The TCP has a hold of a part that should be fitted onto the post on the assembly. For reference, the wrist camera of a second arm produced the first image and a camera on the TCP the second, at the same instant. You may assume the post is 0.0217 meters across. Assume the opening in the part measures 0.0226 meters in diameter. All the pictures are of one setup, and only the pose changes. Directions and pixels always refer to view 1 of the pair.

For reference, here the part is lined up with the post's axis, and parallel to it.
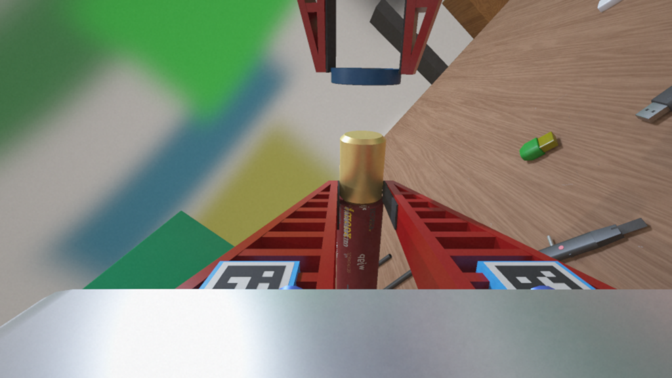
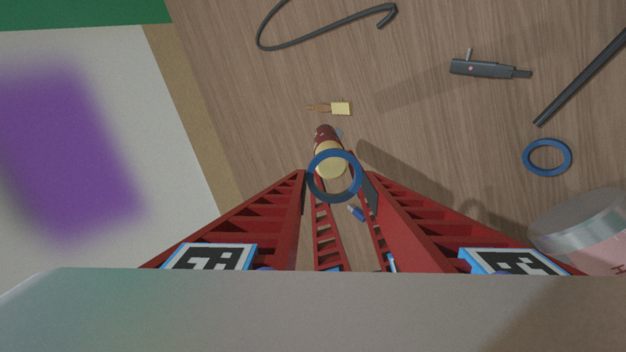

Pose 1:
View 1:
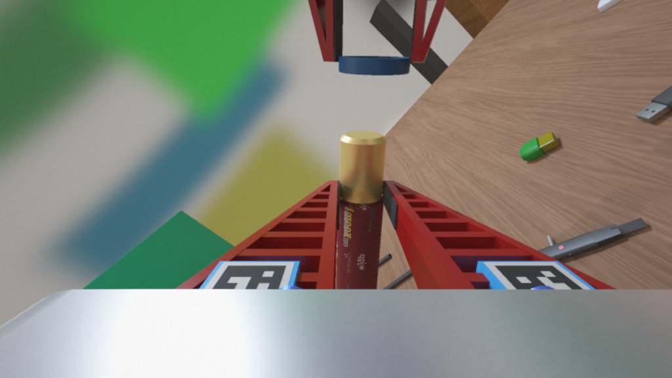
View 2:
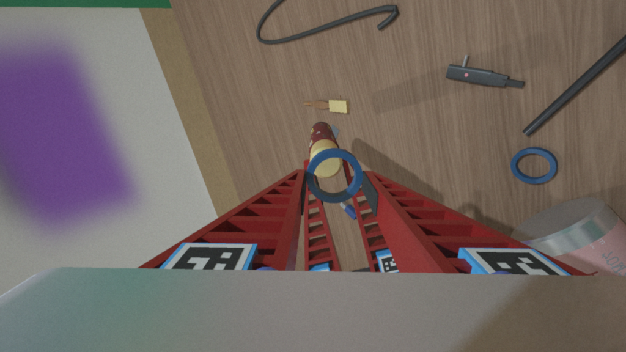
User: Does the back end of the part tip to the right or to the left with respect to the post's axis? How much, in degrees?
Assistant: 0 degrees
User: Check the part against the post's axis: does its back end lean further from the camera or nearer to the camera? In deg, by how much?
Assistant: Nearer, 3 degrees
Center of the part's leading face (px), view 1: (373, 72)
